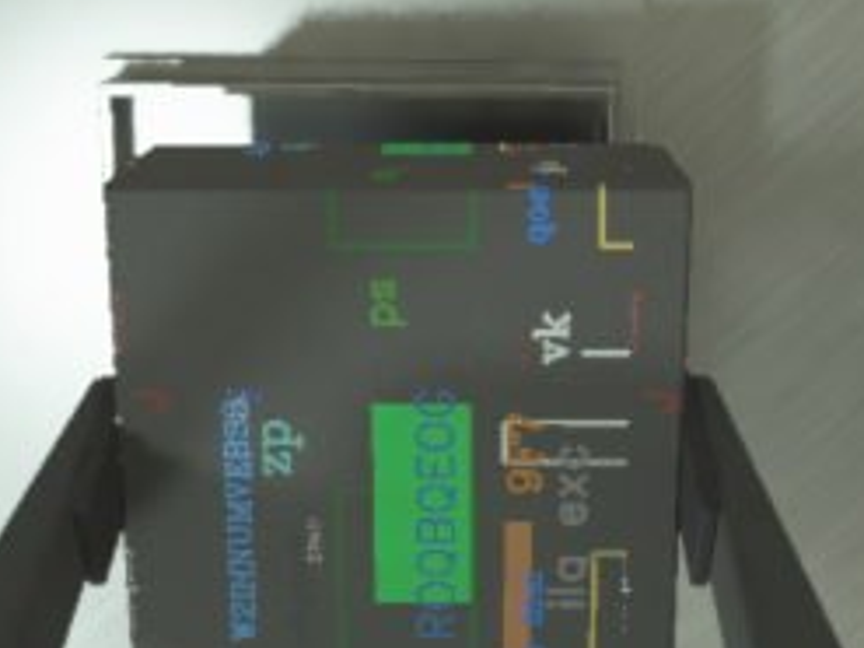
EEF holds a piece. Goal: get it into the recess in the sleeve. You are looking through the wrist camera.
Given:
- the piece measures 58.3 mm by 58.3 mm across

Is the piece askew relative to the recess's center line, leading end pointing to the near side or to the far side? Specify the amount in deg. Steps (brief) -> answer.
Leading end at (410,382)
20 mm back along its center line: (400,454)
If it were straight, that would be at (399,454)
The difference has a component of 0.4 px to the near side
At about 8.91 px/mm, that's 0.4 / 8.91 = 0.0 mm
Its rear end leans asin(0.0 / 20) = 0° that way
Final answer: 0 deg
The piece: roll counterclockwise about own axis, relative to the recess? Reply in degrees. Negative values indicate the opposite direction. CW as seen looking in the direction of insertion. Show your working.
Across its leading end, its midline runs from (172,381) to (648,382)
Matched to the recess, that would run from (172,379) to (648,384)
So it's rolled about 0°
Final answer: 0
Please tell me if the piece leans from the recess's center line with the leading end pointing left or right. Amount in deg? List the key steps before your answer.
Leading end at (410,382)
20 mm back along its center line: (400,454)
If it were straight, that would be at (399,454)
The difference has a component of 1.2 px right
At about 9.58 px/mm, that's 1.2 / 9.58 = 0.1 mm
Its rear end leans asin(0.1 / 20) = 0° that way
Final answer: 0 deg
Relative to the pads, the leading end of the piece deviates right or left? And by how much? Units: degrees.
0 deg
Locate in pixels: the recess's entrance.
(356,331)
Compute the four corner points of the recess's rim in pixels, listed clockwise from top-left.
(108,94), (601,99), (587,551), (132,544)
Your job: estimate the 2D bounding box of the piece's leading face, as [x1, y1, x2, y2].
[160, 147, 656, 598]
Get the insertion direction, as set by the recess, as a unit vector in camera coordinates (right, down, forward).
[0.01, -0.21, 0.98]
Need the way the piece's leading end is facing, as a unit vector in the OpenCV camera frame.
[0.01, -0.21, 0.98]
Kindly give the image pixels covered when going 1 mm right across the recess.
7.6
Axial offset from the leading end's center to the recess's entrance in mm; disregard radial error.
15.4 mm
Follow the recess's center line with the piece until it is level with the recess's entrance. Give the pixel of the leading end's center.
(416,338)
